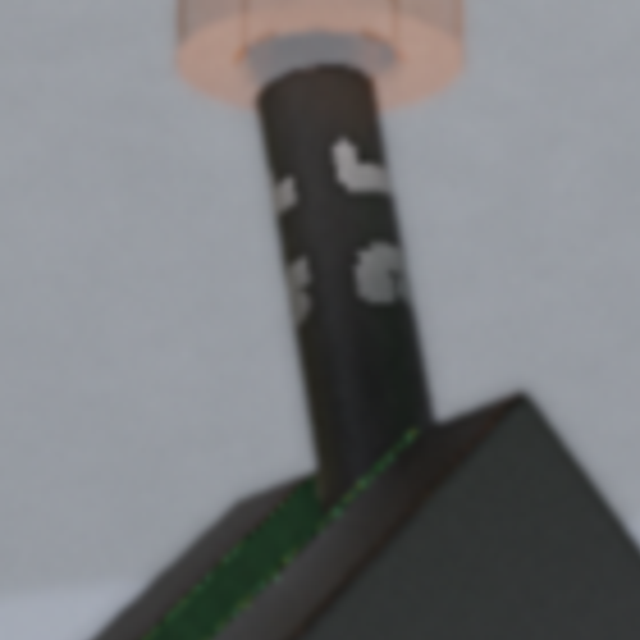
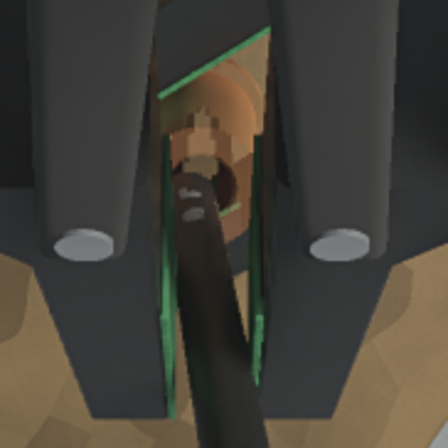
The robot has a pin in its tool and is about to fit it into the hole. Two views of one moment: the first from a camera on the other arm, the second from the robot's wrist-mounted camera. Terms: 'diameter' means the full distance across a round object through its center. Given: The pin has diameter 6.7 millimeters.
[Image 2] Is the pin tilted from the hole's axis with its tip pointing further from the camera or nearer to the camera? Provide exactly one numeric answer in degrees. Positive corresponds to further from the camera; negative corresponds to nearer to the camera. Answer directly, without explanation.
-7
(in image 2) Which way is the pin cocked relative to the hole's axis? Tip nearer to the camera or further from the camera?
Nearer
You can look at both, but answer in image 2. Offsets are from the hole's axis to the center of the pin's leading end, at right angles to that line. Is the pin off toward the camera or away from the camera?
away from the camera
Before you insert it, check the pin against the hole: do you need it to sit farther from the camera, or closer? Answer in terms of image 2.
Closer
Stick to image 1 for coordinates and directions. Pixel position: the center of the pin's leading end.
(313,86)
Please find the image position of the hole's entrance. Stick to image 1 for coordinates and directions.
(320,64)
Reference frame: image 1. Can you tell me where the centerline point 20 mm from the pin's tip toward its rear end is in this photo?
(375,441)
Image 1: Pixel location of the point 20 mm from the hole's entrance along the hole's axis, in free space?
(320,427)
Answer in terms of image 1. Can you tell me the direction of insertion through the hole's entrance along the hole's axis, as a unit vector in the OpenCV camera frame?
[0.00, -0.91, 0.42]
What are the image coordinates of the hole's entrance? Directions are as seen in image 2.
(200,189)
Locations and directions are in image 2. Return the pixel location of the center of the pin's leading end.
(188,195)
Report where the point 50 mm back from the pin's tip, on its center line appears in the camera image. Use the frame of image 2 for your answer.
(228,417)
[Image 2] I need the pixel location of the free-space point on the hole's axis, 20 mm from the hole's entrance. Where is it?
(199,243)
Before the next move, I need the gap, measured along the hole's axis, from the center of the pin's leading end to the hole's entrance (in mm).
0.6 mm
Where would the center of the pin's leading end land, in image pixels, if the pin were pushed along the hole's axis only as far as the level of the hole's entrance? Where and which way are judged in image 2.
(188,193)
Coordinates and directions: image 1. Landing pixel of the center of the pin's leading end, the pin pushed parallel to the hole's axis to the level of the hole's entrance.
(313,76)
